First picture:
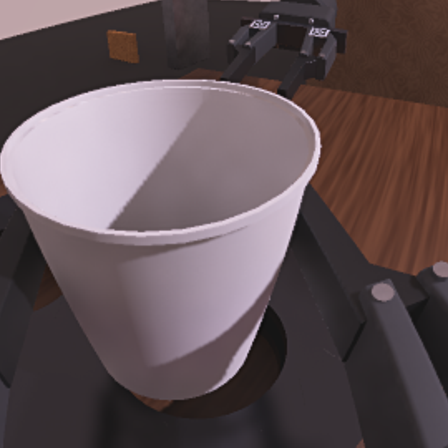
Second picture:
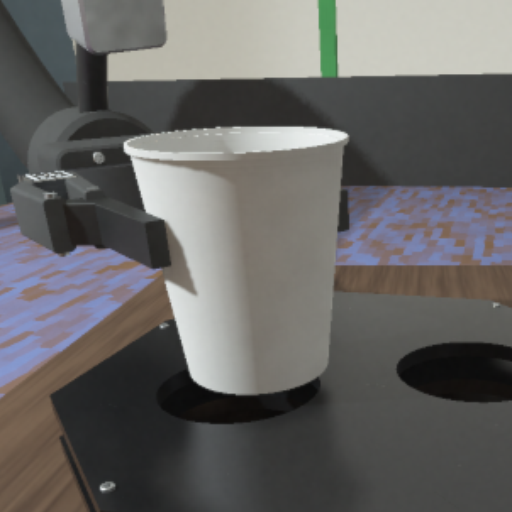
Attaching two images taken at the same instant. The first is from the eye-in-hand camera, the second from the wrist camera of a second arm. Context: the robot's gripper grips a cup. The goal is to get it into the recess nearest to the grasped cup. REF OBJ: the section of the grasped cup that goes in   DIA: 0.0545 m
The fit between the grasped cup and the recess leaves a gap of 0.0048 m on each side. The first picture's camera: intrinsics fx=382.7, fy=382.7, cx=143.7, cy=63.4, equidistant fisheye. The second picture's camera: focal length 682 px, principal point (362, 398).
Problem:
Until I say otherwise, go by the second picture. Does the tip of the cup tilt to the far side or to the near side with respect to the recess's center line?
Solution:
far side

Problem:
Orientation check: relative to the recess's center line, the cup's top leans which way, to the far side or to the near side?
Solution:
near side

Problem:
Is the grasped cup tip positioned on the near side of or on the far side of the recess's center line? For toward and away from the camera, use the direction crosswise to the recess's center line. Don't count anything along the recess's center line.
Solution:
far side

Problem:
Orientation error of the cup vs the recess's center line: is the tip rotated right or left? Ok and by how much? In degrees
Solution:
0°

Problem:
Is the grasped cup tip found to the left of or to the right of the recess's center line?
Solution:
right

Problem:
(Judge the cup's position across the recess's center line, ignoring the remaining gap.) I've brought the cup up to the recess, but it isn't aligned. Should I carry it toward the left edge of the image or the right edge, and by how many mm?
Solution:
The left edge, 8.8 mm
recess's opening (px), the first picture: (201, 343)
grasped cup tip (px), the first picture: (173, 335)
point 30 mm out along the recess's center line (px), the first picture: (200, 298)
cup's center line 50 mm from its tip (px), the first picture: (166, 239)
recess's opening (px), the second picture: (239, 386)
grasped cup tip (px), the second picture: (259, 363)
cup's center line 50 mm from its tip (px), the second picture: (247, 239)
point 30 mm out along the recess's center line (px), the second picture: (231, 314)
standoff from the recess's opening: 7.5 mm
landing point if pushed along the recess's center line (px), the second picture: (261, 380)
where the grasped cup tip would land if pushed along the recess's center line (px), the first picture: (175, 345)

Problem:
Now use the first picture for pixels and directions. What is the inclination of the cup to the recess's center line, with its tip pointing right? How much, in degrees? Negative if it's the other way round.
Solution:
-1

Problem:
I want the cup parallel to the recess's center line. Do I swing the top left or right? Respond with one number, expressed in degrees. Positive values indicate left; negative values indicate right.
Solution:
+1

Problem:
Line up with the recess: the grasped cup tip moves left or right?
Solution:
right

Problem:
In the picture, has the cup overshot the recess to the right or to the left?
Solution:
It has overshot to the left.
